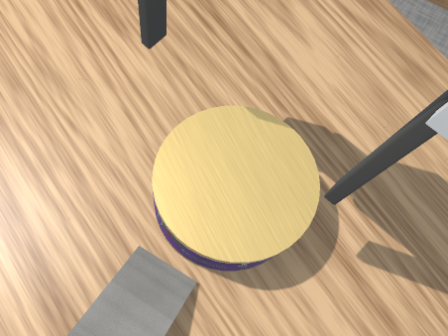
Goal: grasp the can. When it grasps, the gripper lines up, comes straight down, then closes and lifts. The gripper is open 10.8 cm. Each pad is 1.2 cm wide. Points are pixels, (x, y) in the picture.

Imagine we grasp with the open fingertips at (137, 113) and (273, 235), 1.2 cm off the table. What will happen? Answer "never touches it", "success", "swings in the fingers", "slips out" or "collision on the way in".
collision on the way in
